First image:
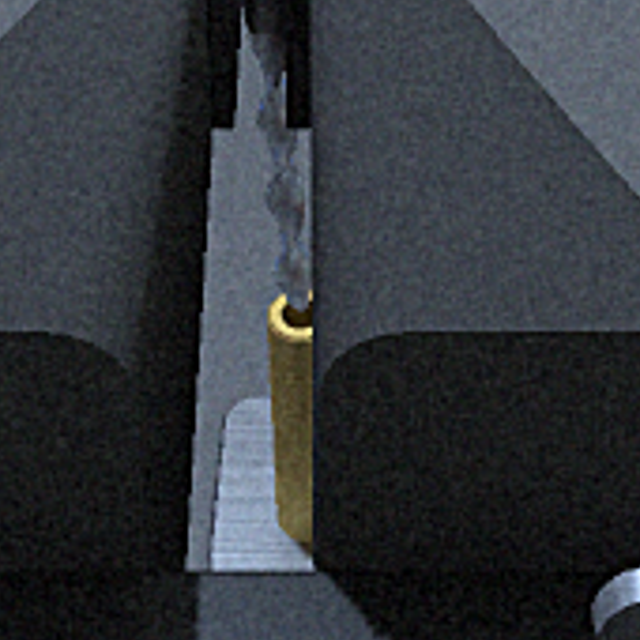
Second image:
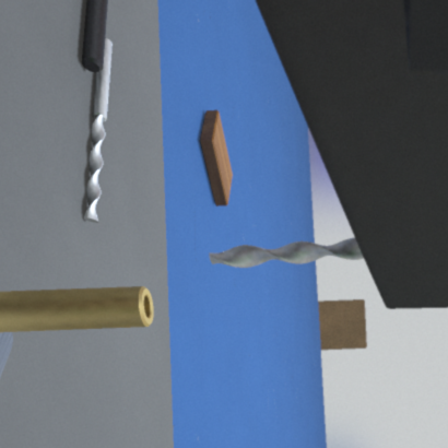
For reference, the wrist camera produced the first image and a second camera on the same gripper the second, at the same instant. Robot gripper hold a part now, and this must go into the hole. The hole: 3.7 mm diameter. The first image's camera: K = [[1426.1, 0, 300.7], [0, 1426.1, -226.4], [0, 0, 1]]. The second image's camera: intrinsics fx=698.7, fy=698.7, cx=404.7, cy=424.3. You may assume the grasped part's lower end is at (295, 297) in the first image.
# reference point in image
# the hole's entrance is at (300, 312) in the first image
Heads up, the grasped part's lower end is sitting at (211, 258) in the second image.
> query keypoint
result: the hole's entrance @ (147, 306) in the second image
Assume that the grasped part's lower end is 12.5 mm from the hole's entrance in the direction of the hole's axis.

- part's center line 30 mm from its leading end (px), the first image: (267, 25)
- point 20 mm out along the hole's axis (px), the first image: (295, 157)
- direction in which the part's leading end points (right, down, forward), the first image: [0.07, 0.89, 0.46]
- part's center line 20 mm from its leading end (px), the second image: (339, 249)
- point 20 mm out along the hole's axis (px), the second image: (269, 302)
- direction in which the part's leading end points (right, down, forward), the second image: [-0.99, 0.08, -0.07]
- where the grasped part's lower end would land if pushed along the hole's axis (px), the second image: (130, 261)
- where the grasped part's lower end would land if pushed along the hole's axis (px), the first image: (298, 394)

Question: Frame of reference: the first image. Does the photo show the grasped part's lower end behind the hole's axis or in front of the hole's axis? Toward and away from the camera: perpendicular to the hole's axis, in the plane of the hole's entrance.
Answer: in front

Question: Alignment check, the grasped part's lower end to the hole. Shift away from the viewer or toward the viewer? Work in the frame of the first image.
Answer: away

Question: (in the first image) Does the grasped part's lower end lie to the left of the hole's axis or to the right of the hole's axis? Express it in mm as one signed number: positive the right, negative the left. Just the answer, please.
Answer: 0

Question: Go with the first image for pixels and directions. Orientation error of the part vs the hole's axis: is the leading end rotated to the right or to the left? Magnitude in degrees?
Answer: right, 3 degrees

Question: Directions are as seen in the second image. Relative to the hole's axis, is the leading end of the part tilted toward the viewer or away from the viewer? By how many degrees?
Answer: toward, 2 degrees

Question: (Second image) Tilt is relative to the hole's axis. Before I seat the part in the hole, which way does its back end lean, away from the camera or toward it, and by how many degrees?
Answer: Away from the camera, by 2 degrees.

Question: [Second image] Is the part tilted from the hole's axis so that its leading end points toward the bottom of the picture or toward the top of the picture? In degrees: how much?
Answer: down, 2 degrees

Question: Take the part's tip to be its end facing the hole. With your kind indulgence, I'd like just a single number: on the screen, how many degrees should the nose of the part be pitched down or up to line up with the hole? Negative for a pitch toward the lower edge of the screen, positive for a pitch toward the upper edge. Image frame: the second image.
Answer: +2°
